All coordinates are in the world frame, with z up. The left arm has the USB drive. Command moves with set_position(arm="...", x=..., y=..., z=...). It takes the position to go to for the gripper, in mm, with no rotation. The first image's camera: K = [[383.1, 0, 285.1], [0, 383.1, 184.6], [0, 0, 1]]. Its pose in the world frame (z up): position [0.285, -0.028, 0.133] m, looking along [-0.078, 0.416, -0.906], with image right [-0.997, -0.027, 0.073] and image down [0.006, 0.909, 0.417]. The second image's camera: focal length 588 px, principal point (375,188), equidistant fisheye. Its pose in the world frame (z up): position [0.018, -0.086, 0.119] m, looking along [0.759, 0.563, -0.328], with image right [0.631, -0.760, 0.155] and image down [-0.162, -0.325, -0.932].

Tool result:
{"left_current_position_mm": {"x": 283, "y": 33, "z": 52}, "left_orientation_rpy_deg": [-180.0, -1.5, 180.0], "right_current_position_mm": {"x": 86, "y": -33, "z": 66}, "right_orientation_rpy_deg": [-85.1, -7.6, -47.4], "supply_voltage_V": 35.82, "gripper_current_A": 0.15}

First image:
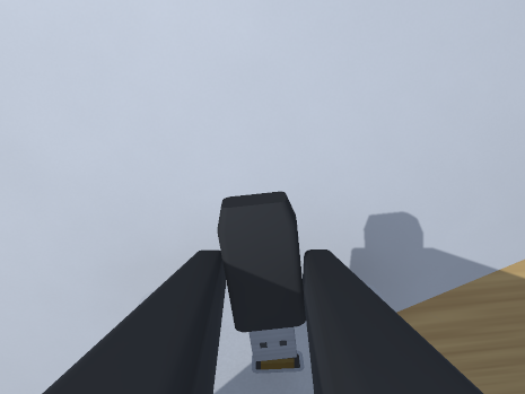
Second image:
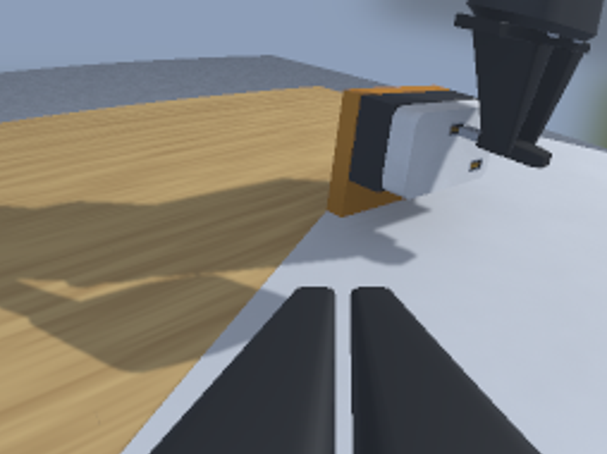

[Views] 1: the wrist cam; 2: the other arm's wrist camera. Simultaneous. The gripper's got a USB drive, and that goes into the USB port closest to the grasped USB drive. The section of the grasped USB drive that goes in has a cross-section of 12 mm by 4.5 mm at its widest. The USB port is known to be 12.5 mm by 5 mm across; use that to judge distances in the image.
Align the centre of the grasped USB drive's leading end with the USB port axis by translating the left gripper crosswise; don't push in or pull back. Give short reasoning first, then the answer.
Now at {"x": 283, "y": 33, "z": 52}
Move by {"x": -1, "y": 0, "z": 0}
x: 283 - 1 = 282
y: 33 + 0 = 33
z: 52 + 0 = 52
Answer: set_position(arm="left", x=282, y=33, z=52)
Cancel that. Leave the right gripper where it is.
set_position(arm="right", x=86, y=-33, z=66)
